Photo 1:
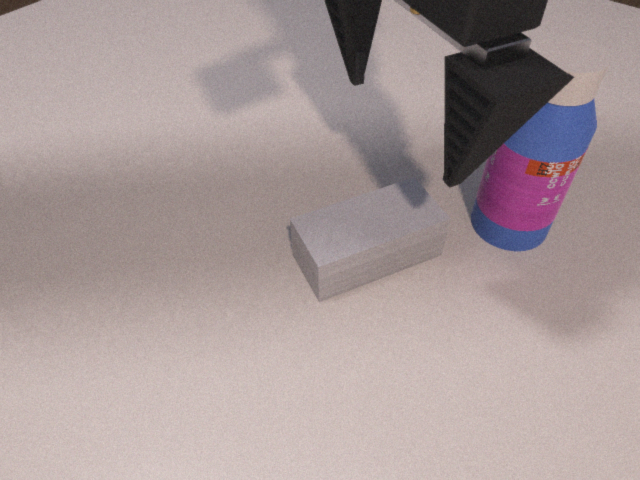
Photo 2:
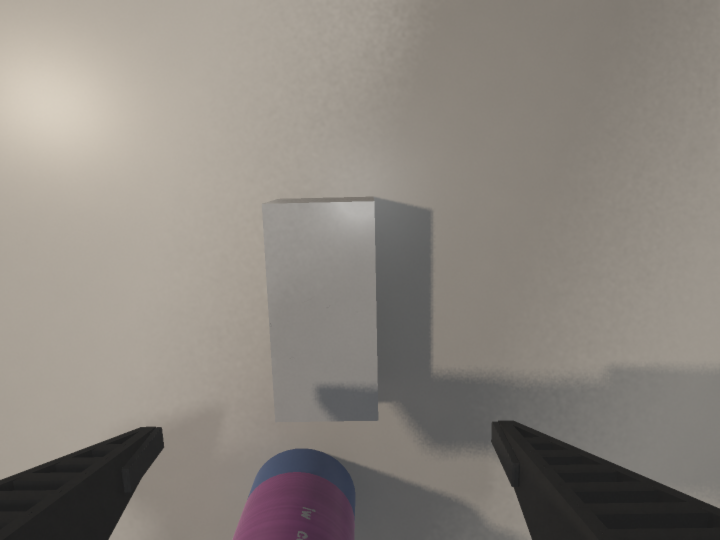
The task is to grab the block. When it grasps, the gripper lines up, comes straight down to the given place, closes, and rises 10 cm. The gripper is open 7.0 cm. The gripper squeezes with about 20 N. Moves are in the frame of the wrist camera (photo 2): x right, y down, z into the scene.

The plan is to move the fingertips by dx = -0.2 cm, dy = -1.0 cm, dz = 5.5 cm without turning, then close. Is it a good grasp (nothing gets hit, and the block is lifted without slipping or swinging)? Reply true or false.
true

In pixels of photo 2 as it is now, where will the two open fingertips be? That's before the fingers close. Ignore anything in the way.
(223, 350) and (439, 346)

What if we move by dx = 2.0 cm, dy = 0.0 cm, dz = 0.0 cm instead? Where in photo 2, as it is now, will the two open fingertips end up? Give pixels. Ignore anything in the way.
(254, 436) and (583, 431)
